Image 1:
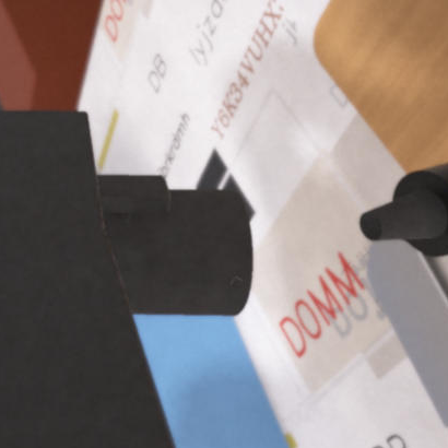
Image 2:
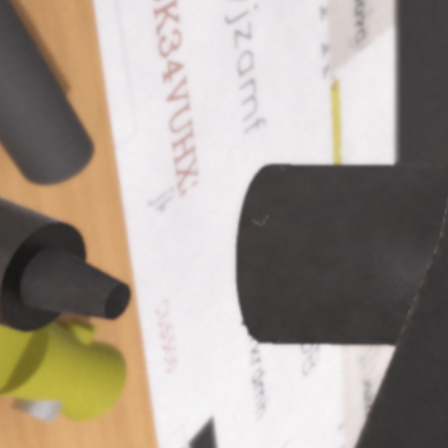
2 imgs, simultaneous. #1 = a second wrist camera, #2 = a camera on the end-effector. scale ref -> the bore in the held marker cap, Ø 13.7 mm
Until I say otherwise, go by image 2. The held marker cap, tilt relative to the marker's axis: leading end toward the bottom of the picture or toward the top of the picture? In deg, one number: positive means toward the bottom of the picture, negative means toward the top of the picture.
17

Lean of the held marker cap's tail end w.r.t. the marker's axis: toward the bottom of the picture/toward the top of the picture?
up

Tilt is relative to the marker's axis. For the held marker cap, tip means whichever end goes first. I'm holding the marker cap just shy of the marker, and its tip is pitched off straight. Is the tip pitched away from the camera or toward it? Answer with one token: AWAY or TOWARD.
TOWARD

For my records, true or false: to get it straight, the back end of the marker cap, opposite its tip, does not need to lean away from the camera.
True
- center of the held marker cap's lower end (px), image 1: (233, 252)
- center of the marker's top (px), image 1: (370, 226)
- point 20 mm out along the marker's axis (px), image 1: (230, 257)
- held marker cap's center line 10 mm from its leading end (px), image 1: (157, 251)
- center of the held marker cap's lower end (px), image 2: (265, 253)
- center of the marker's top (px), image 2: (118, 301)
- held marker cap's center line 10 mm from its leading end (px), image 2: (371, 254)
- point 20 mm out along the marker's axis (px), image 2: (298, 363)
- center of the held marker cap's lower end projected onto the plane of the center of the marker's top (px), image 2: (138, 213)
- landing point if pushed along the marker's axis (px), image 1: (324, 231)

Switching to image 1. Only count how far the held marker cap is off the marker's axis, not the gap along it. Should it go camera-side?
Yes.

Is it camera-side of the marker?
No.
